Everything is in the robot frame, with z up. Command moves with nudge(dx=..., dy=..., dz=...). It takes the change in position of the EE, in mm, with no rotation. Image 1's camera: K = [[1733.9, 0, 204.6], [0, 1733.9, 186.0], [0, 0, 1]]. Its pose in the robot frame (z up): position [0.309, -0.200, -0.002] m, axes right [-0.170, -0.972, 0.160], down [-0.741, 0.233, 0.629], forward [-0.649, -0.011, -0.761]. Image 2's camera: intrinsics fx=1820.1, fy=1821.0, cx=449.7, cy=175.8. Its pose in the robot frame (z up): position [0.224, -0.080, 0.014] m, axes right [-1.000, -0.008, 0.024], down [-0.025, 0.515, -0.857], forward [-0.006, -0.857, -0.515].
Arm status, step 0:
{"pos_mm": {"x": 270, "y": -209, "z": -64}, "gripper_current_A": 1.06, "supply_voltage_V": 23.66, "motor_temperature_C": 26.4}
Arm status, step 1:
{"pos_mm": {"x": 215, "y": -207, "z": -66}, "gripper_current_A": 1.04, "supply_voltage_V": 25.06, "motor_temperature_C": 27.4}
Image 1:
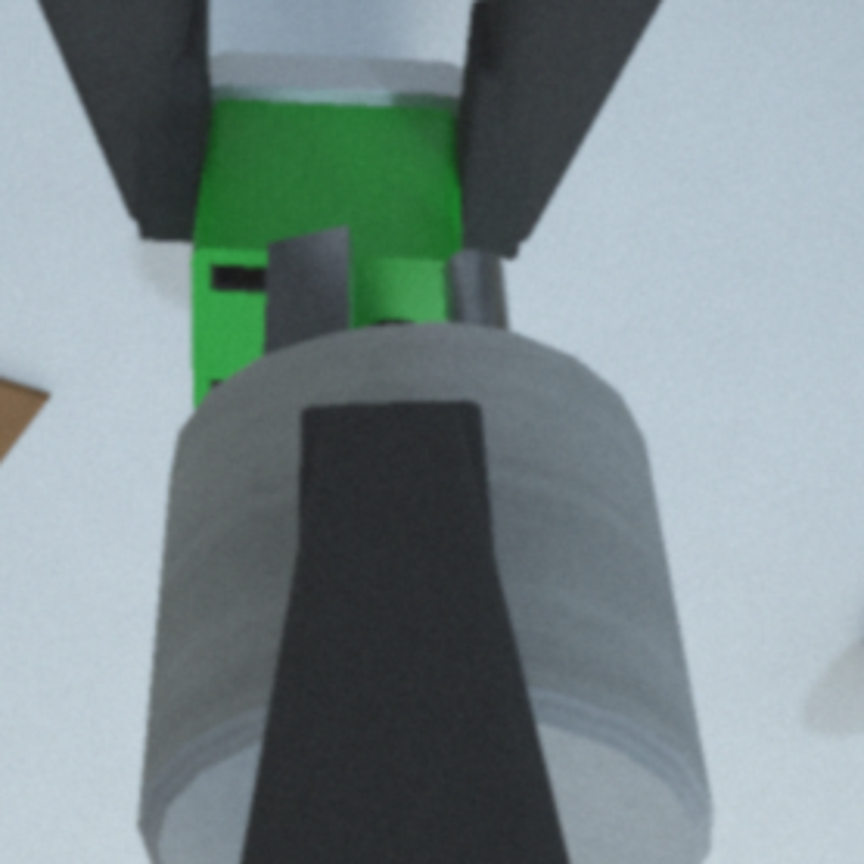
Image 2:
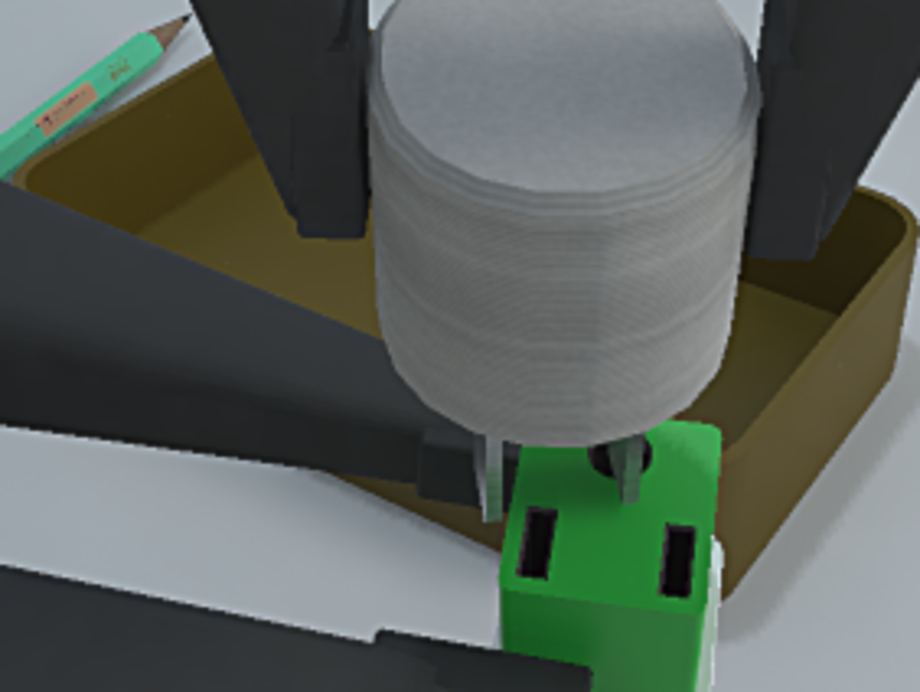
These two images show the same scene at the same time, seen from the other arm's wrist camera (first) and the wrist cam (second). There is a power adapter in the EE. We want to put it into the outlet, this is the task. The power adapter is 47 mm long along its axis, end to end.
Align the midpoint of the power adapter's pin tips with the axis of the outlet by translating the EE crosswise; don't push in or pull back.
nudge(dx=-6, dy=7, dz=-1)
